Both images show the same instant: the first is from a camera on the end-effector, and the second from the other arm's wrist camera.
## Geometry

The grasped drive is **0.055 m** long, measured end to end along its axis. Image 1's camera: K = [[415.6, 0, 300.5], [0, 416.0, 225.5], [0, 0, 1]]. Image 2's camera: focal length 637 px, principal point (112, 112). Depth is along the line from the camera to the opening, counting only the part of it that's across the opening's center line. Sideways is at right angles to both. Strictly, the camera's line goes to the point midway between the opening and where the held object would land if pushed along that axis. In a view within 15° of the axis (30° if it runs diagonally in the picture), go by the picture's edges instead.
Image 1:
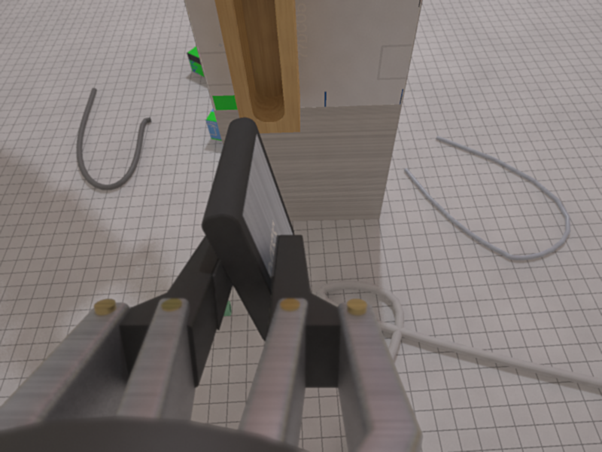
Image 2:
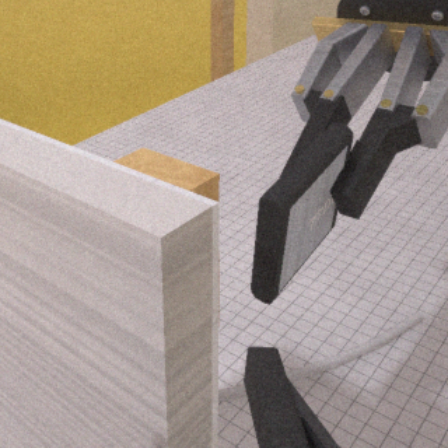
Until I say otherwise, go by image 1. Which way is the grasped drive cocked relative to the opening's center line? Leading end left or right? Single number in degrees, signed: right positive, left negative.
2
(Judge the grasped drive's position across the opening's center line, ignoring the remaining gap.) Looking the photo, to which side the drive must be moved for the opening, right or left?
Left
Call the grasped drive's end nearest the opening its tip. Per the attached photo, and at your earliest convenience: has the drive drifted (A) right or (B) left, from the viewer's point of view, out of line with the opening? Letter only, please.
A
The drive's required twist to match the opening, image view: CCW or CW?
CW
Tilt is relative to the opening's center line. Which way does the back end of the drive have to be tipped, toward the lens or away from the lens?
Away from the lens
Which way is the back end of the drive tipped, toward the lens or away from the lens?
Toward the lens
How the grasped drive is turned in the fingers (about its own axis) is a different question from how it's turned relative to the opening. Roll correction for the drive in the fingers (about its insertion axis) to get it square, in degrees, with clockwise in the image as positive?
14°
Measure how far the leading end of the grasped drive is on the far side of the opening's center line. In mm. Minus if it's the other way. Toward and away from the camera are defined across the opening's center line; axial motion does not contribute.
19.7
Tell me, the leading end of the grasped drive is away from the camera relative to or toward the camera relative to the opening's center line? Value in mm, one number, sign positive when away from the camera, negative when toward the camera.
19.7
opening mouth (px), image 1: (262, 63)
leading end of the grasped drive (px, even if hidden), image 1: (264, 185)
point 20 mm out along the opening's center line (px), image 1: (259, 92)
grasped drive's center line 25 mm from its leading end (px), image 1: (260, 226)
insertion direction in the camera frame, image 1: [0.00, -0.83, 0.56]
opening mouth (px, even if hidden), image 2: (181, 272)
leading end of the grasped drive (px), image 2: (265, 254)
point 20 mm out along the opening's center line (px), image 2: (218, 247)
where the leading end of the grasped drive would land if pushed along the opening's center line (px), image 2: (179, 320)
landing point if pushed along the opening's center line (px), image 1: (270, 100)
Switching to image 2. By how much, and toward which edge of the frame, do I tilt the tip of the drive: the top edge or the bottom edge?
9° toward the top edge
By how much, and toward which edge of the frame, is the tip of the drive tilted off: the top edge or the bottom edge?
9° toward the bottom edge
